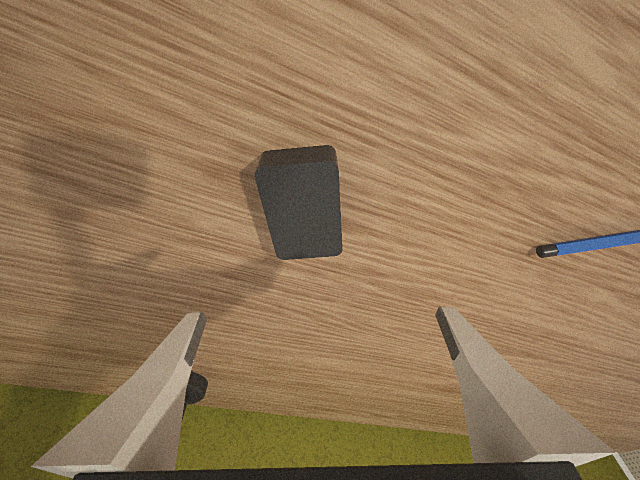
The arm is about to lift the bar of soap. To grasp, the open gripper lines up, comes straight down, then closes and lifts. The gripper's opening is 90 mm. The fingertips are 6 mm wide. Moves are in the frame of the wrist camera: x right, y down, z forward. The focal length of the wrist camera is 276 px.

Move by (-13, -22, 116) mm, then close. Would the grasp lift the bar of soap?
No
